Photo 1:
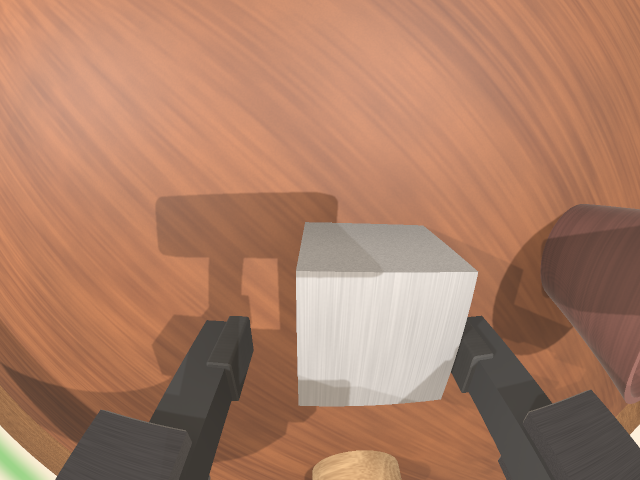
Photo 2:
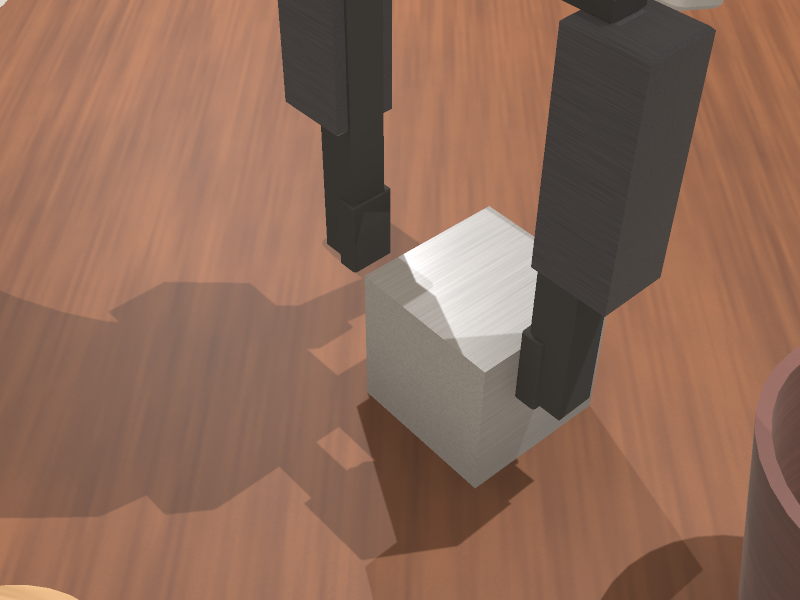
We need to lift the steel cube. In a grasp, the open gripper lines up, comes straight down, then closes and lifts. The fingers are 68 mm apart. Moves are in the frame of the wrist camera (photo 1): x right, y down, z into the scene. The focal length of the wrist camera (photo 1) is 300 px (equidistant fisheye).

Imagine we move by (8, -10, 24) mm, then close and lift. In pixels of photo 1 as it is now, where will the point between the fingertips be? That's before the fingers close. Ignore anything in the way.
(361, 294)

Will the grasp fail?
No

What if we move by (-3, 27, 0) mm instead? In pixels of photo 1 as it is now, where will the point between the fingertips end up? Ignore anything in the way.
(337, 401)

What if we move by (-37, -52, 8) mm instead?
(246, 188)

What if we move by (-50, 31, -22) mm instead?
(198, 436)

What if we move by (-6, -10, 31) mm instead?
(328, 293)

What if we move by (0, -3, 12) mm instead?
(345, 319)

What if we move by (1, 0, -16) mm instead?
(356, 352)

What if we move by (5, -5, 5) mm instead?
(362, 318)
